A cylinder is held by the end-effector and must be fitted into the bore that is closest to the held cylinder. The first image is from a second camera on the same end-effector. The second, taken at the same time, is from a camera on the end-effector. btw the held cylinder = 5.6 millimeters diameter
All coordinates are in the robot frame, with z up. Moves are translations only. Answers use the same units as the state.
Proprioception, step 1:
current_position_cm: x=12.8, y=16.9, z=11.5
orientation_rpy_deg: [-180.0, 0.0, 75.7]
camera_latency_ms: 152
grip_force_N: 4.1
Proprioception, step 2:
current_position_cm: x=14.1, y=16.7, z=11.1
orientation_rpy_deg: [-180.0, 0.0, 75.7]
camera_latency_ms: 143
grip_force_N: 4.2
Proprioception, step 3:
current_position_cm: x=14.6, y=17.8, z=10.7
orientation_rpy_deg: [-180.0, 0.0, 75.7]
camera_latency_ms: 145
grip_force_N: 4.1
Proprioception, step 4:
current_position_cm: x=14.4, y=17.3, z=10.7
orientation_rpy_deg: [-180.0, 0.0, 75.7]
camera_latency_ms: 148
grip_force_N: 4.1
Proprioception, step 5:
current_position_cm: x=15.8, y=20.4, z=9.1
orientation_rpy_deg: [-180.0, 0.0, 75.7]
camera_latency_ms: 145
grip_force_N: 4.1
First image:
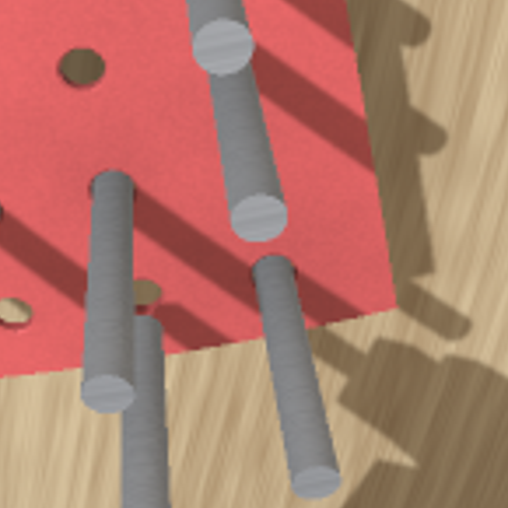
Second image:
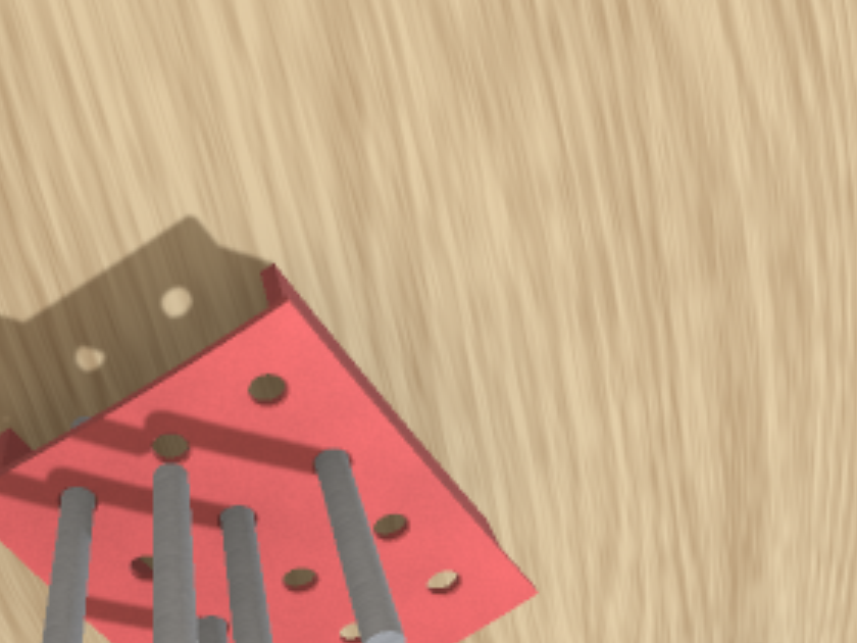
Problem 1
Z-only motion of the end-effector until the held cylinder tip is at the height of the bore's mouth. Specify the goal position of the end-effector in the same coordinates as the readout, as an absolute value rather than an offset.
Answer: x=15.8, y=20.4, z=8.3

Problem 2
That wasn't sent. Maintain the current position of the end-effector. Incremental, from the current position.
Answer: x=0.0, y=0.0, z=0.0

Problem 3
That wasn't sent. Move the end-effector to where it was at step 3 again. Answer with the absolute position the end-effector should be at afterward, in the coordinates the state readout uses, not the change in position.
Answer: x=14.6, y=17.8, z=10.7

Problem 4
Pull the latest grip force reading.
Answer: 4.1 N
